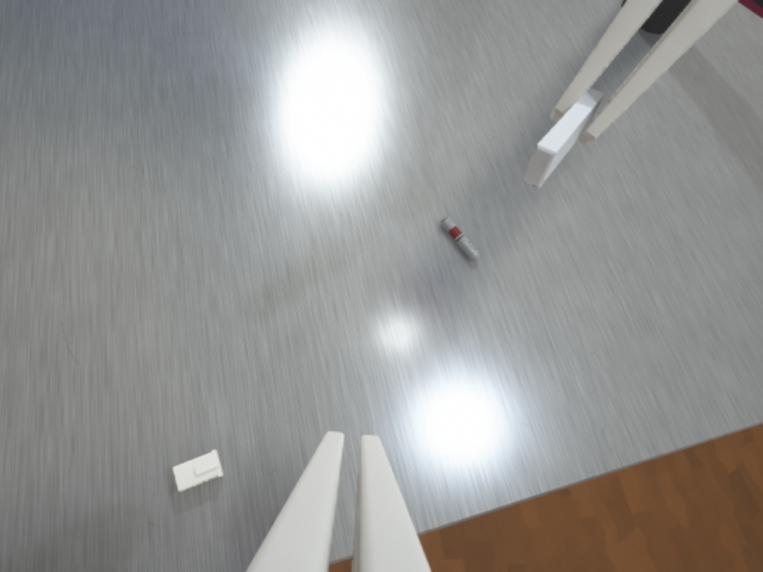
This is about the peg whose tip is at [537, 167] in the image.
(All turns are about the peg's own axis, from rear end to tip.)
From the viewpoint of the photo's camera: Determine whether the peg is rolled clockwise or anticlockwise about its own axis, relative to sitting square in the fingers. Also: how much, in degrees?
15° anticlockwise

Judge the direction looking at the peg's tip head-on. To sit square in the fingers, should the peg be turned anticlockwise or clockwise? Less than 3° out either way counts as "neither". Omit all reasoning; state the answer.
clockwise

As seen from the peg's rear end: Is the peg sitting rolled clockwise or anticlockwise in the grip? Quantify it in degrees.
15° clockwise

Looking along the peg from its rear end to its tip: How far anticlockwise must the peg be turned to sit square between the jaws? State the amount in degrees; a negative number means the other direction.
15
